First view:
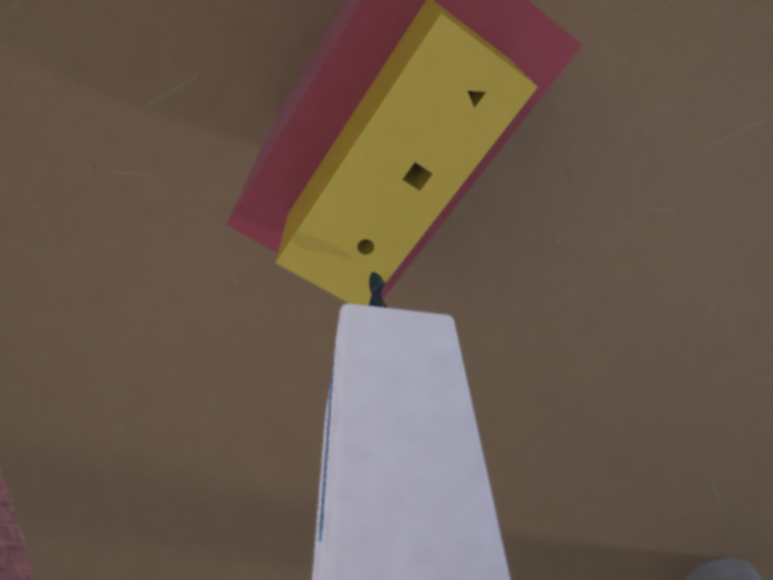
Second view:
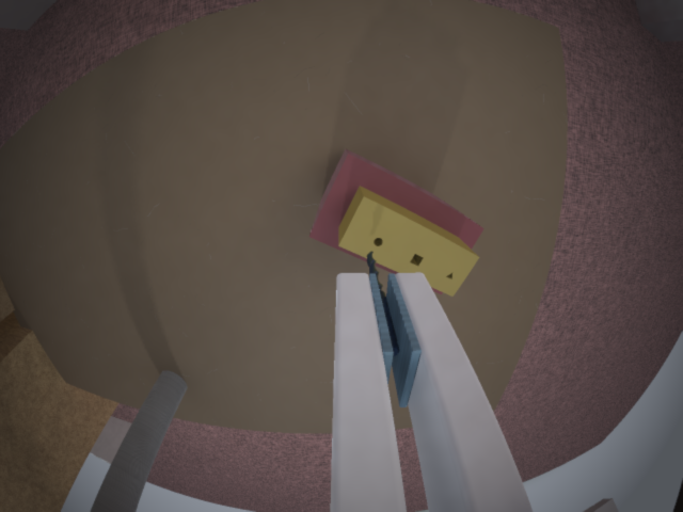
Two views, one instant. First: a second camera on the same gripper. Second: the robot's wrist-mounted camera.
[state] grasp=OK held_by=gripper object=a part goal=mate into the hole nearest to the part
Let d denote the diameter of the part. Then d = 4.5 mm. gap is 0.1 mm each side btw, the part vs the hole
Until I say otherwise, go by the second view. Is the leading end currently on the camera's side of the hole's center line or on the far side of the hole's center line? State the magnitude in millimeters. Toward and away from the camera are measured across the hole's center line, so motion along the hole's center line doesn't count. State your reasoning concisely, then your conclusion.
The second view: leading end at (369,254), hole at (378,242)
The first view: leading end at (377,277), hole at (365,247)
Let g be the gap along the axis, d the offset away from the second view's camera, and s the offset to the right in the second view
s ≈ -5.8 mm
In the second view it looks 4.4 mm out along the axis: 0.38 g + 0.92 d + 0.05 s = 4.4
In the first view it looks 8.1 mm out along the axis: 0.45 g - 0.15 d - 0.88 s = 8.1
Solving: g = 7.3 mm, d = 2.1 mm
Answer: far side, 2.1 mm
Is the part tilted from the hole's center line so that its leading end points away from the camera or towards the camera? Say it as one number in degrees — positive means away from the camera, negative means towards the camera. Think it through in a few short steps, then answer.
If it were straight, the part would be seen about 24° from end-on
It's seen about 24° from end-on
Its tail end leans 24 - 24 = 0°
Answer: 0
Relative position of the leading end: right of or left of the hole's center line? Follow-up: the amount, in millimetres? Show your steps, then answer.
Leading end at (369,254), hole at (378,242)
Gap along the axis ≈ 7.3 mm
Pushed straight in, it lands at (368,248)
Its miss has a component of 11.1 px left
Scale that way ≈ 1.93 px/mm
Offset = 11.1 / 1.93 = 5.8 mm
Answer: left, 5.8 mm
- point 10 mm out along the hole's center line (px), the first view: (365,264)
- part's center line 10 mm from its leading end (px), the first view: (377,297)
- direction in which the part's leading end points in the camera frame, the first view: [-0.03, -0.51, 0.86]
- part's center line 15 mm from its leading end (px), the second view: (373,267)
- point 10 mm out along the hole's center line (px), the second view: (380,249)
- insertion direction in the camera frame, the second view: [0.00, -0.40, 0.91]
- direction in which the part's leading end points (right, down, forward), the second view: [0.00, -0.40, 0.91]
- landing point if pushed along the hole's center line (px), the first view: (376,264)
